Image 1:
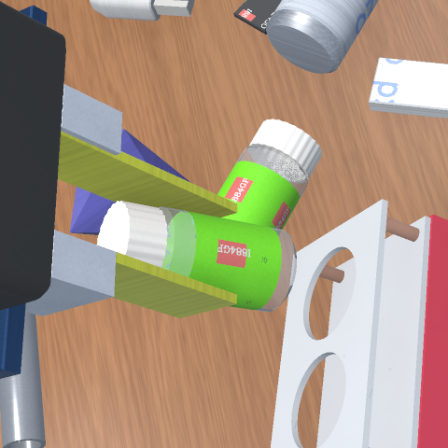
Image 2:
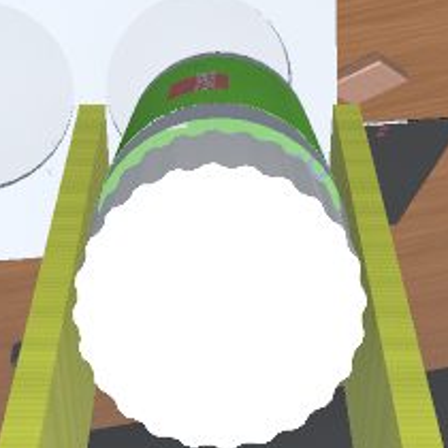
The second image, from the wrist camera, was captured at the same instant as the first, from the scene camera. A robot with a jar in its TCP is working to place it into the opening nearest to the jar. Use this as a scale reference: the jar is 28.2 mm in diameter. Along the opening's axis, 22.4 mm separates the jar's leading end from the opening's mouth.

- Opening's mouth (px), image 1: x=328, y=293
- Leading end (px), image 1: x=278, y=271
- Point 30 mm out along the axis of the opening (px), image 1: x=253, y=268
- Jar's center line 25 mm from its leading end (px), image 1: x=210, y=259
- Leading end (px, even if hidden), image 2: x=219, y=138
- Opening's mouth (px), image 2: x=200, y=84
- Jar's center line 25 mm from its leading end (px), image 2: x=219, y=189
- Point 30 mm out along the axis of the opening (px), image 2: x=226, y=126
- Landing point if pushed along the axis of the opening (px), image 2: x=200, y=105
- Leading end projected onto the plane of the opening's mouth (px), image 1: x=334, y=289

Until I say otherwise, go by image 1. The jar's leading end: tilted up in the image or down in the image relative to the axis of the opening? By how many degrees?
8° up

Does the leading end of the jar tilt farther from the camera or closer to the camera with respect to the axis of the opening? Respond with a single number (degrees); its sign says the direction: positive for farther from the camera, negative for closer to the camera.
3

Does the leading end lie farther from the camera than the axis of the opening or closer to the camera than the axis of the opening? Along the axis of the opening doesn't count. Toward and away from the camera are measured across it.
Closer

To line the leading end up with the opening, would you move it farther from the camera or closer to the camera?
Farther

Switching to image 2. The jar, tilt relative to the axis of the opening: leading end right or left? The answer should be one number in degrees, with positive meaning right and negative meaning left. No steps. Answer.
8
